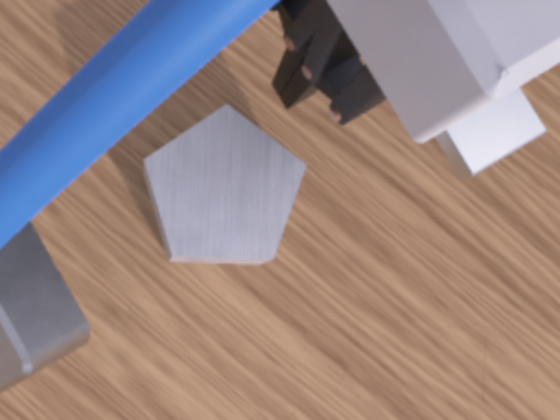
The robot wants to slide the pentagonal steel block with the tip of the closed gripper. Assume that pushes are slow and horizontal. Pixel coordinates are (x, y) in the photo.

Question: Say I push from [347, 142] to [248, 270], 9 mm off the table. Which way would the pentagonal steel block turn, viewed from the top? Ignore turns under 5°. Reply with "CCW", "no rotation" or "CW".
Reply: CW
